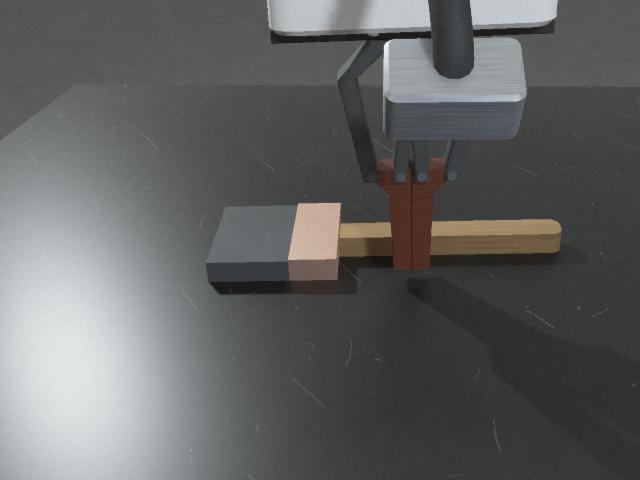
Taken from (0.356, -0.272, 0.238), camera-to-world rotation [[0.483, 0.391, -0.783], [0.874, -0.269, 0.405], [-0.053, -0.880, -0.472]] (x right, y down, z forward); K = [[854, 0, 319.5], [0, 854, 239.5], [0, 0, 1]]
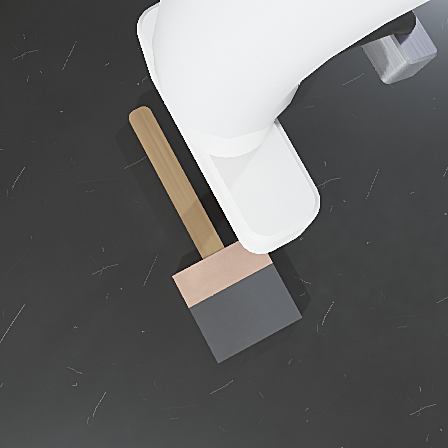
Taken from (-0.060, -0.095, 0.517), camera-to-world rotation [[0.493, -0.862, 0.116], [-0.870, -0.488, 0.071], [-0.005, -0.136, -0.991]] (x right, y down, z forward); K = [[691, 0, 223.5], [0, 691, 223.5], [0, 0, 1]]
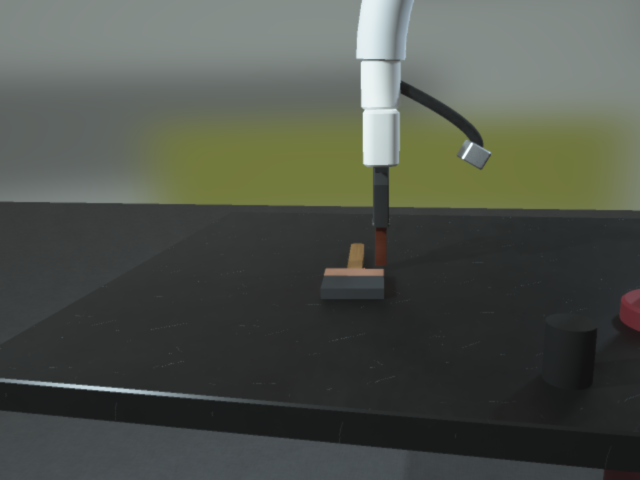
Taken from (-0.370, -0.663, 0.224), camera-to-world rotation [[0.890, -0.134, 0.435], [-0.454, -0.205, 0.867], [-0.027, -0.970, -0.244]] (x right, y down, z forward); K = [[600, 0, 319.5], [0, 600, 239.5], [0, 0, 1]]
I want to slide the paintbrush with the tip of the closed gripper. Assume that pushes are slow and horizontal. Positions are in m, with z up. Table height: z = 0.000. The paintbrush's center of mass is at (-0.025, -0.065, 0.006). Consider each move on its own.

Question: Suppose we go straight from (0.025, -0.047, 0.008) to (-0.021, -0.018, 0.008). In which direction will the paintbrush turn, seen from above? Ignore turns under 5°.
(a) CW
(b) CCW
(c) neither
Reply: b

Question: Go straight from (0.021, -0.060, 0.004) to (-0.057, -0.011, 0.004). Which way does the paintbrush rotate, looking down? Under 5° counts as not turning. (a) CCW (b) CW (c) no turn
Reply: a

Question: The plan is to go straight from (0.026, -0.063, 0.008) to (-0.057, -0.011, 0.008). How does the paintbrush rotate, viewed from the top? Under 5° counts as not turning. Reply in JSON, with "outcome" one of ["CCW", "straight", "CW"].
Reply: {"outcome": "CCW"}

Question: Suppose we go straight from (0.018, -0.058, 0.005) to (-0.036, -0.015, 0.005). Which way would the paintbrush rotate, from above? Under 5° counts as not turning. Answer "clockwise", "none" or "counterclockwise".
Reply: counterclockwise

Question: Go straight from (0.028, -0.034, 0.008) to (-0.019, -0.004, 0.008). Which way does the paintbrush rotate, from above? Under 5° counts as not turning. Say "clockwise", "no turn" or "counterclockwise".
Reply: counterclockwise

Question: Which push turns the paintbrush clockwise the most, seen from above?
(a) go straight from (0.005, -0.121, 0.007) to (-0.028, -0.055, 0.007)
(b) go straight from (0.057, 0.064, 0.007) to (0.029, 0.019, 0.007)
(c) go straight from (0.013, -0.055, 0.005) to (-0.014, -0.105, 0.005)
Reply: (c)

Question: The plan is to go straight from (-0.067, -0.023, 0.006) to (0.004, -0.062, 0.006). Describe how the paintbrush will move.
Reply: It slides, and turns clockwise by about 25° (seen from above).
